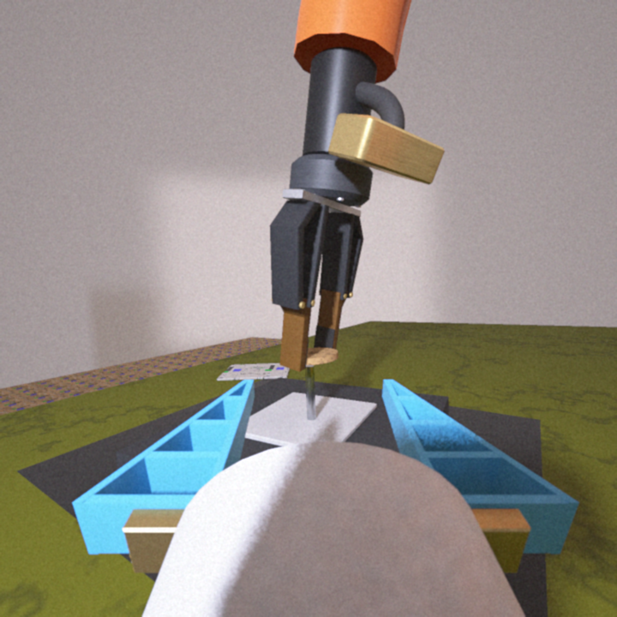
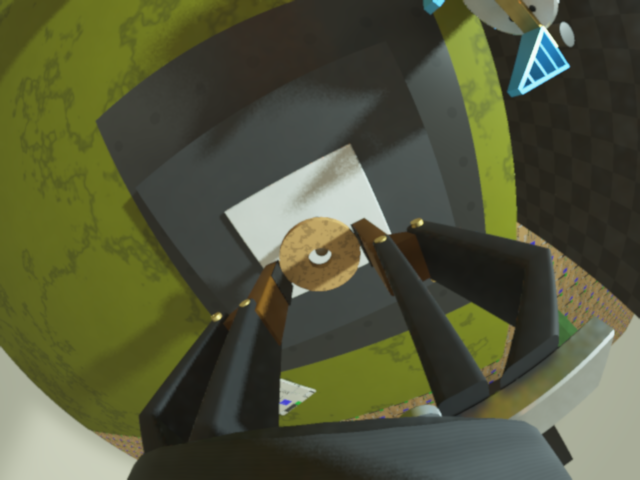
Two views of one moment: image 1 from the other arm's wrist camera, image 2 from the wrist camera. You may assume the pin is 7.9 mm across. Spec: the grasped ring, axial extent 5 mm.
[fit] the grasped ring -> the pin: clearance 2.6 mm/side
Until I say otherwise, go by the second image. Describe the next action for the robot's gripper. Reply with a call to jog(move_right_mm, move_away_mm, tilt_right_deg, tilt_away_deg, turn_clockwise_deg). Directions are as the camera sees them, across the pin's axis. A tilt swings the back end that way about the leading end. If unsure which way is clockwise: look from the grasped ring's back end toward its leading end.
jog(1.5, 1.6, -1, -1, 0)
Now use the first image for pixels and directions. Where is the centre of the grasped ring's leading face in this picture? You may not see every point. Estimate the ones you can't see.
[311, 358]
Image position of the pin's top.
[309, 365]
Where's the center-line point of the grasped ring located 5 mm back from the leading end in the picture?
[311, 353]
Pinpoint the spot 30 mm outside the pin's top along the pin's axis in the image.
[307, 331]
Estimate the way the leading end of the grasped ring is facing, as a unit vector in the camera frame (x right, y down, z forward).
[0.06, 1.00, 0.07]
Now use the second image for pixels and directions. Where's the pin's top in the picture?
[321, 250]
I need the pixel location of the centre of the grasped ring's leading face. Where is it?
[319, 253]
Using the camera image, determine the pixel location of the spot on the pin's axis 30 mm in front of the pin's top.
[326, 279]
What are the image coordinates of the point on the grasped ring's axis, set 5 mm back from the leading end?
[320, 258]
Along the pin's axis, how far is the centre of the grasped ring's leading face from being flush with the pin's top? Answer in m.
0.006 m
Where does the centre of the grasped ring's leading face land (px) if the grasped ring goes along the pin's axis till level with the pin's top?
[318, 248]
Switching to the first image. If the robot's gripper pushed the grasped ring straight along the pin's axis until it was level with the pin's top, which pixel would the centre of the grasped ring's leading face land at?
[311, 365]
